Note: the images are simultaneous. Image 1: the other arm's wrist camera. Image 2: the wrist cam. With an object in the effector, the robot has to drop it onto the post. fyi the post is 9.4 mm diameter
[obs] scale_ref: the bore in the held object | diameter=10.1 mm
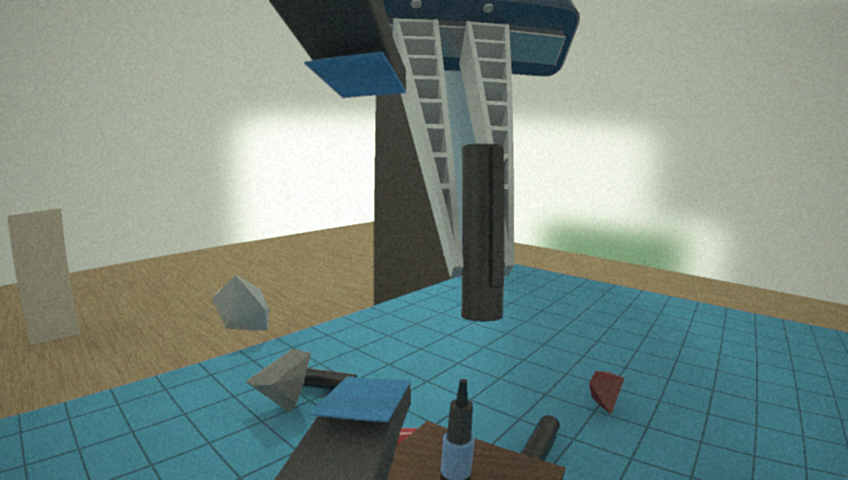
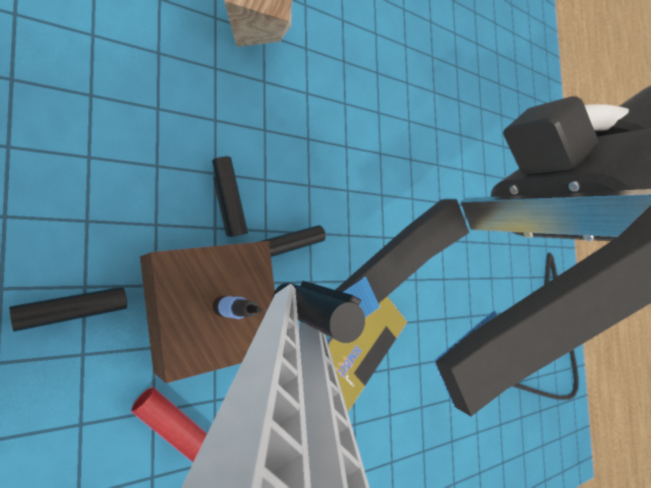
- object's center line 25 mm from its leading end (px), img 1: [483, 239]
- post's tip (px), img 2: [259, 309]
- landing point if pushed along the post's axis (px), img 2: [261, 296]
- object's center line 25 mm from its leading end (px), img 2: [310, 307]
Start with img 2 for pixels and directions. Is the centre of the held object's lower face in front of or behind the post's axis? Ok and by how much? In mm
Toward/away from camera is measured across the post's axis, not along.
behind, 0.8 mm
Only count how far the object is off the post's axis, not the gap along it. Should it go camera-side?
Yes.
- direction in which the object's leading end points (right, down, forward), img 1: [0.00, 1.00, 0.04]
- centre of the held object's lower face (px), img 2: [287, 297]
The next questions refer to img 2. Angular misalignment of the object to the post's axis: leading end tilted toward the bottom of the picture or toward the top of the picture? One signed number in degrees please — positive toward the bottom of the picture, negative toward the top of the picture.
-8.2
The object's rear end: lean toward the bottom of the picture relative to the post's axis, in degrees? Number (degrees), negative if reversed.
+8.2
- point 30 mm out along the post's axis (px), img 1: [468, 301]
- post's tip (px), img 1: [463, 380]
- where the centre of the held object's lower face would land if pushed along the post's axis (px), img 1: [476, 388]
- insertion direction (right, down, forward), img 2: [-0.55, 0.09, 0.83]
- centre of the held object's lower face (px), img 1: [482, 317]
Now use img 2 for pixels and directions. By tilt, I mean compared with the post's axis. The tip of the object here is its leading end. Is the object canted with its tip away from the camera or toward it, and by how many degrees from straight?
Tip away from the camera, 5.9°
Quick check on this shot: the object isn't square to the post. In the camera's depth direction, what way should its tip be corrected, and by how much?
Toward the camera, 5.9°
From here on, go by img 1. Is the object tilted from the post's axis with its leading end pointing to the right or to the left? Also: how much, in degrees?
right, 2.8 degrees
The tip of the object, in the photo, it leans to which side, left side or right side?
right
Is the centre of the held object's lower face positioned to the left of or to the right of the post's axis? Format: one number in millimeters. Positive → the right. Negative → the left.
+4.7
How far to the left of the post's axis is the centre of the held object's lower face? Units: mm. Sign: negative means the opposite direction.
-4.7
